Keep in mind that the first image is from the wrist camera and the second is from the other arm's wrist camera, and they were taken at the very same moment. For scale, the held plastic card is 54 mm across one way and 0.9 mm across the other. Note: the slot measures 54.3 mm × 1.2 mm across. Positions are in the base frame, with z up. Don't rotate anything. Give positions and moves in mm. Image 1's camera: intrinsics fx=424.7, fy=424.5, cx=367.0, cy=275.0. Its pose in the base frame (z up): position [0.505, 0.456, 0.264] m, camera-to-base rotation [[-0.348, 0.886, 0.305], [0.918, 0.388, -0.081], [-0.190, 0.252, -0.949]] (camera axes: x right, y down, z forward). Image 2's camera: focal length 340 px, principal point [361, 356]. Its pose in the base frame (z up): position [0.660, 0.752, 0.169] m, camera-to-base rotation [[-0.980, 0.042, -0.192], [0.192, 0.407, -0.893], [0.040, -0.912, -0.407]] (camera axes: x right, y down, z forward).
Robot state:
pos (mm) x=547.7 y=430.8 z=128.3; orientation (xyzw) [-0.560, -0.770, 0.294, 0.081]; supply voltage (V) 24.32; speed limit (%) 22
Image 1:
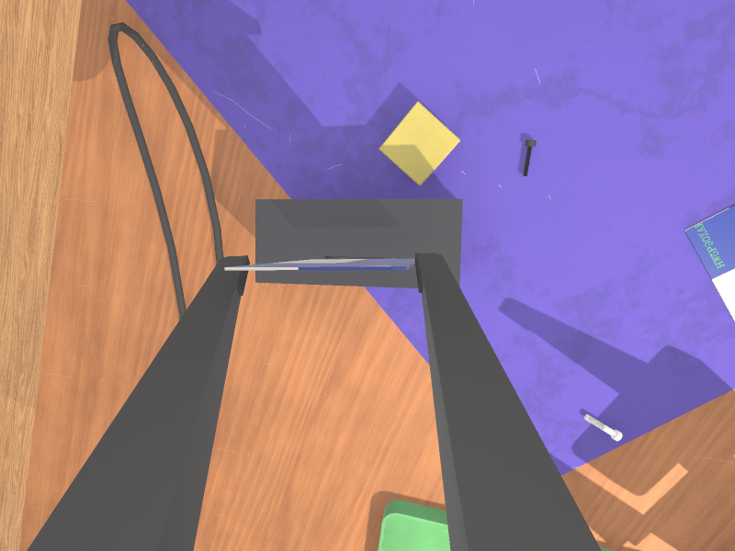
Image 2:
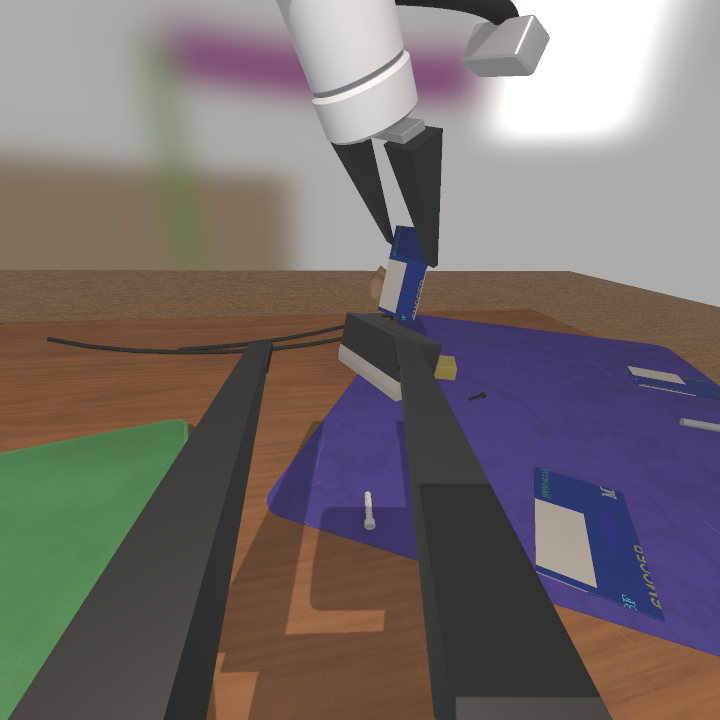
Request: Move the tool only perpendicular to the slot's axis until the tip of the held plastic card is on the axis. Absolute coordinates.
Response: x=547.1 y=431.8 z=128.3
